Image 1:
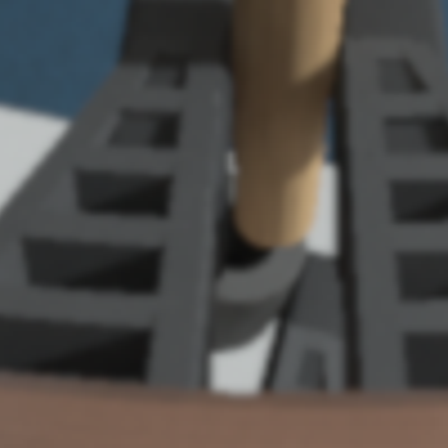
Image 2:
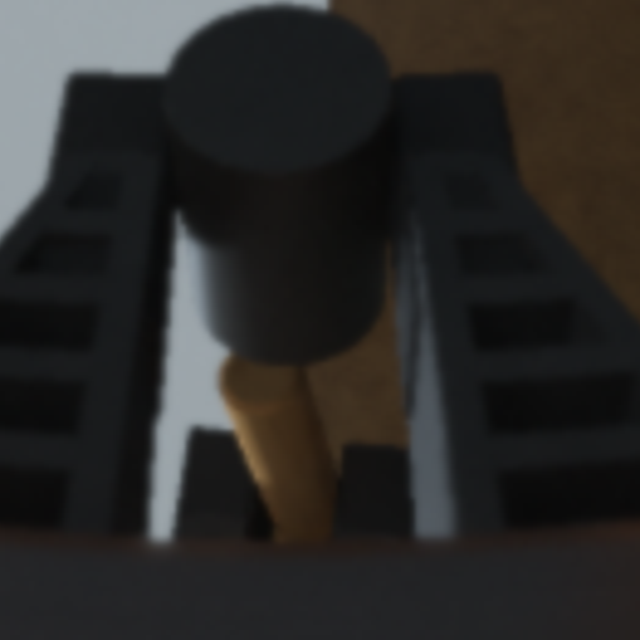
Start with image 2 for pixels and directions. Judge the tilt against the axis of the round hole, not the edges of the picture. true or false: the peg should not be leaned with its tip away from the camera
false
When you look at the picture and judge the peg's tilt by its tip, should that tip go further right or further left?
The tip should go further right.
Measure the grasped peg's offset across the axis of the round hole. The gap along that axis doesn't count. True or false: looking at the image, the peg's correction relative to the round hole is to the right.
True
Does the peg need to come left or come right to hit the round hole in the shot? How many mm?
Right, 3.4 mm
